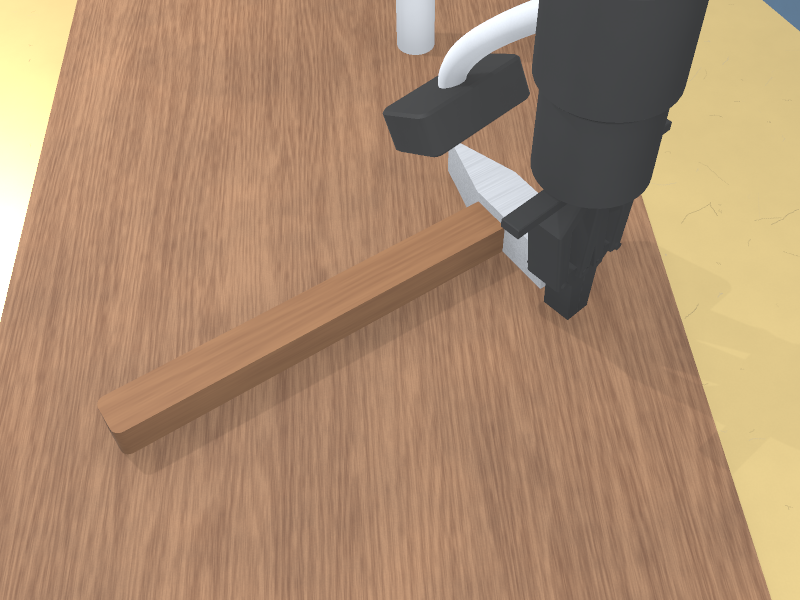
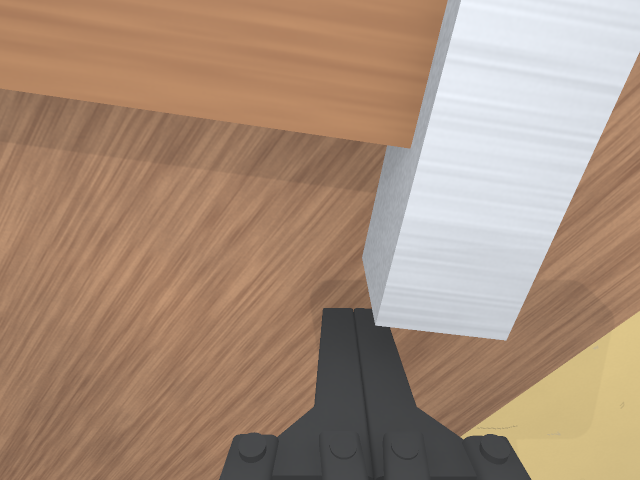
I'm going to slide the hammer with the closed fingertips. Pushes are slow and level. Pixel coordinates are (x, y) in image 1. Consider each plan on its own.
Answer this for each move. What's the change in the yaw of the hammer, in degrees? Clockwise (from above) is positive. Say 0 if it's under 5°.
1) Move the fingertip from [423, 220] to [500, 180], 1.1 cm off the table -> 31
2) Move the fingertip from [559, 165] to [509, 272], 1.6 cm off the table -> 23
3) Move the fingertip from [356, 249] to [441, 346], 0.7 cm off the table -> -46
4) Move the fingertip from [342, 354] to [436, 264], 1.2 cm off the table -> 16
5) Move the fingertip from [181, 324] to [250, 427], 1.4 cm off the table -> -19
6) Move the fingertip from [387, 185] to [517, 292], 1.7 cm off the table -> -64
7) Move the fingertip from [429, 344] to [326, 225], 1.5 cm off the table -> 42
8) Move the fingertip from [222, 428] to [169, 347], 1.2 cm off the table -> 15
